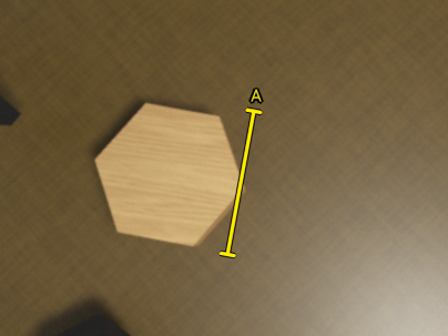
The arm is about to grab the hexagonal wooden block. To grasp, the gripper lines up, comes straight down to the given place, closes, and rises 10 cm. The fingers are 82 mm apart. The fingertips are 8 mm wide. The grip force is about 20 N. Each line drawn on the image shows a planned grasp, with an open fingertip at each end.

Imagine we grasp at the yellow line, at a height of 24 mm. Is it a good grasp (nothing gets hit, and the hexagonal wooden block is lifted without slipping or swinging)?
No
